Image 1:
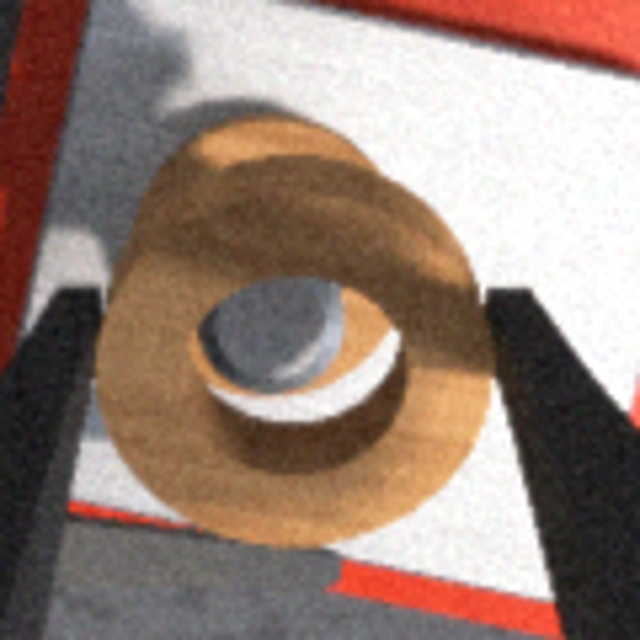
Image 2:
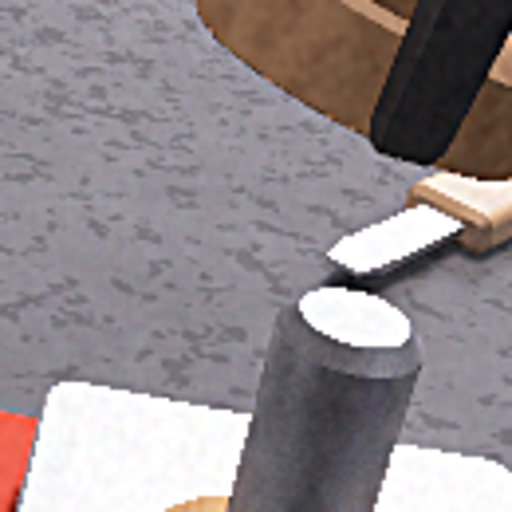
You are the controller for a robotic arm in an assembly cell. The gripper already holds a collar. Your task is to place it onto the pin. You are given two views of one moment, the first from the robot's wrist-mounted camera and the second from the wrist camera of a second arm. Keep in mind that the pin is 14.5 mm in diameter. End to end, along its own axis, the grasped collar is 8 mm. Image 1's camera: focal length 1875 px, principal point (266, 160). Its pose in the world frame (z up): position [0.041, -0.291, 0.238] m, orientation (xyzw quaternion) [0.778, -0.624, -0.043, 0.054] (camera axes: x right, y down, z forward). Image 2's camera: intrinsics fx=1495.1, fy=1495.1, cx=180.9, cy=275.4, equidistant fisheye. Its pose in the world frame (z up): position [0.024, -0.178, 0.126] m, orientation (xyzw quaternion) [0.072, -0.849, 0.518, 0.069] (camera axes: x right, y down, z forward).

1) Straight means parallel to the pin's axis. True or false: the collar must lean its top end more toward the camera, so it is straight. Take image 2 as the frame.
True
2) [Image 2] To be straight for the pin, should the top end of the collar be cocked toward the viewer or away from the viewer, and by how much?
Toward the viewer, 6°
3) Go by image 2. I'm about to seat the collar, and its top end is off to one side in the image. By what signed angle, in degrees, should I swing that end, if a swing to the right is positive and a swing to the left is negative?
-13°
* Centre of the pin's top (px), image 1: (270, 326)
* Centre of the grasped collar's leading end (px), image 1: (293, 328)
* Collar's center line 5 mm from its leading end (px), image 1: (294, 357)
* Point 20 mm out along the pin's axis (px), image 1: (271, 379)
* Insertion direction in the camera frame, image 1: [0.00, -0.14, 0.99]
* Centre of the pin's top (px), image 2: (355, 317)
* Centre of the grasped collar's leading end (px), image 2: (358, 84)
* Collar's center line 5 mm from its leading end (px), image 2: (384, 35)
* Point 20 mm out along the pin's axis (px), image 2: (410, 121)
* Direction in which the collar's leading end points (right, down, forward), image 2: [-0.43, 0.82, 0.38]
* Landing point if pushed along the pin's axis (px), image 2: (301, 303)
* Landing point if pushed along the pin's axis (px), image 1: (289, 275)
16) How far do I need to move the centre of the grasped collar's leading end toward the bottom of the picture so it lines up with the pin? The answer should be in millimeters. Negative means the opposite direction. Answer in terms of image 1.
5
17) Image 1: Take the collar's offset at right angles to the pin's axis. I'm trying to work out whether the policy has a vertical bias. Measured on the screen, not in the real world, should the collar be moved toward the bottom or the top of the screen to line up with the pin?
Bottom
